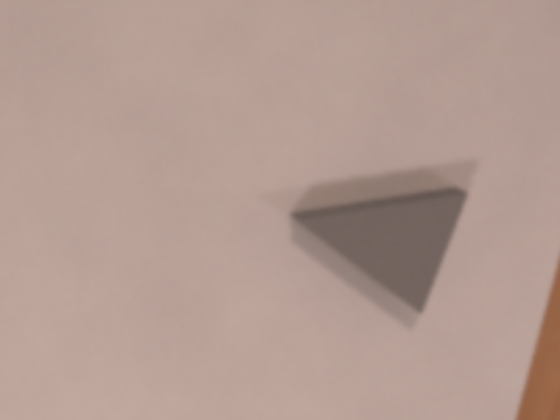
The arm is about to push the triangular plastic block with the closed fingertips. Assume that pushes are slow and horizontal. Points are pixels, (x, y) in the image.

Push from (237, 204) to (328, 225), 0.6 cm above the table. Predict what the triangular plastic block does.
It slides along with almost no turn.
